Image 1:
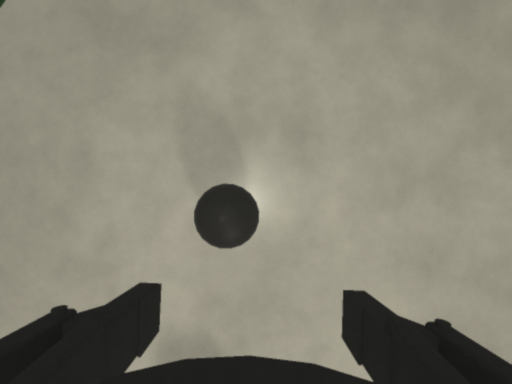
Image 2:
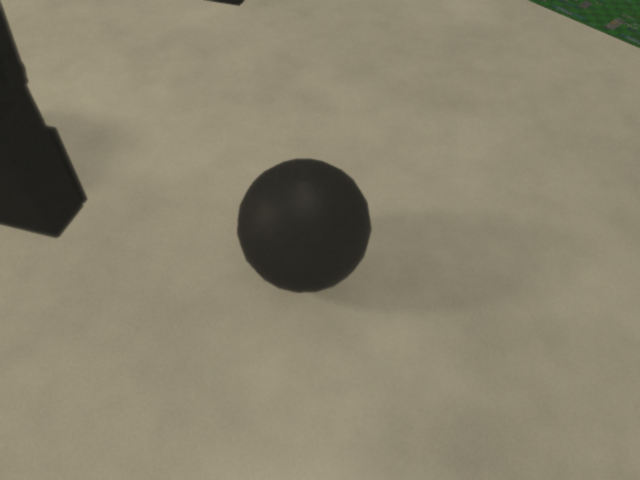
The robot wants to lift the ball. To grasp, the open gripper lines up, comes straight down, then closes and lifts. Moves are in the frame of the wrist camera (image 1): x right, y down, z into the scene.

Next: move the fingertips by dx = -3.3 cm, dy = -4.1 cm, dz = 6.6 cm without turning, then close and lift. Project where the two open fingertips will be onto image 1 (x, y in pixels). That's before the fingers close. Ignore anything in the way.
(152, 212) and (267, 216)

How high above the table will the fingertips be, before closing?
3.2 cm

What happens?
It's held firmly, and lifts cleanly.

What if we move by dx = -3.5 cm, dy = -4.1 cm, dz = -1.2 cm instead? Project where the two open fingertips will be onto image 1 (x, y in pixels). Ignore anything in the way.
(71, 227) and (273, 235)

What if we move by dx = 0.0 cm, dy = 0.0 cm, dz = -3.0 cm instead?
(127, 346) and (371, 355)
